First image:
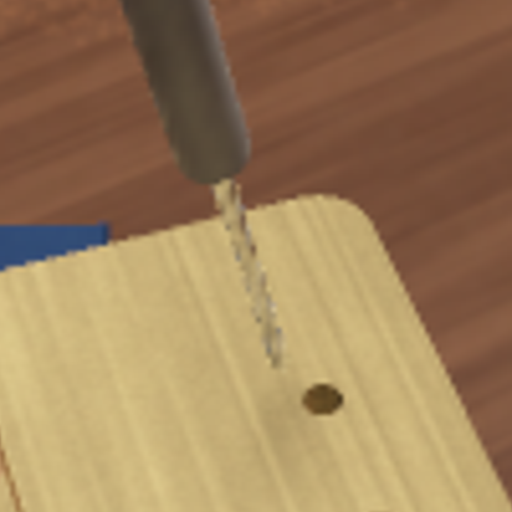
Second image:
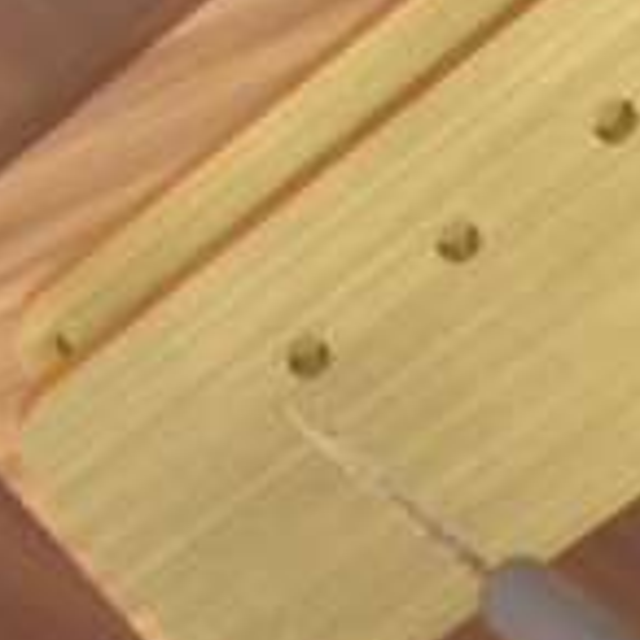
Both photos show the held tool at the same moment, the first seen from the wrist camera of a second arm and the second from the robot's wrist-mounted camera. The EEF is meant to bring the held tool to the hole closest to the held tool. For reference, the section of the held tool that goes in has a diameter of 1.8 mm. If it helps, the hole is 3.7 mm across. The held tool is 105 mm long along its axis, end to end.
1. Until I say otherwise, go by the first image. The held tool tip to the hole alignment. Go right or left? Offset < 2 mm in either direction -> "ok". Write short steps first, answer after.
Tip at (284, 372), hole at (322, 399)
Gap along the axis ≈ 0.5 mm
Pushed straight in, it lands at (284, 376)
Its miss has a component of 38.3 px left
Scale that way ≈ 11.0 px/mm
Offset = 38.3 / 11.0 = 3.5 mm
Final answer: right

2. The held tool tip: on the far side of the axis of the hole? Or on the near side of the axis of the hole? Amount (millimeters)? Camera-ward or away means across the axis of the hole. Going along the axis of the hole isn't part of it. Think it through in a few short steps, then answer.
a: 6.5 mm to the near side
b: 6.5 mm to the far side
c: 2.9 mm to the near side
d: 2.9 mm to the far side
The first image: tip at (284, 372), hole at (322, 399)
The second image: tip at (290, 408), hole at (308, 357)
Let g be the gap along the axis, d the offset away from the first image's camera, and s the offset to the right in the first image
s ≈ -3.5 mm
In the first image it looks 2.5 mm out along the axis: 0.65 g + 0.76 d + 0.01 s = 2.5
In the second image it looks -2.8 mm across the axis (right is positive): -1.0 d - 0.03 s = -2.8
Solving: g = 0.5 mm, d = 2.9 mm
Final answer: d

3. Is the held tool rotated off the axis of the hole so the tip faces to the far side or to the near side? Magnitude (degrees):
far side, 16°

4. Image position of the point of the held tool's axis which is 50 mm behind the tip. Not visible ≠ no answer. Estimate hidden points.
(194, 93)

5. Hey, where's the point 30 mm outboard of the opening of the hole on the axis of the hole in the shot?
(320, 162)

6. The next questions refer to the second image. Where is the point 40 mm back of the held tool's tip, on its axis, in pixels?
(505, 585)

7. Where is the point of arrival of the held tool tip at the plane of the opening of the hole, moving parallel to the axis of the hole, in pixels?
(289, 406)

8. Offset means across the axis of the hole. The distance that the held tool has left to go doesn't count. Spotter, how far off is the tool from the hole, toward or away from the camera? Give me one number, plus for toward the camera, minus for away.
-3.6 mm

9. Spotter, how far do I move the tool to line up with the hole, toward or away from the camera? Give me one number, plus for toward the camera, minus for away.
+3.6 mm
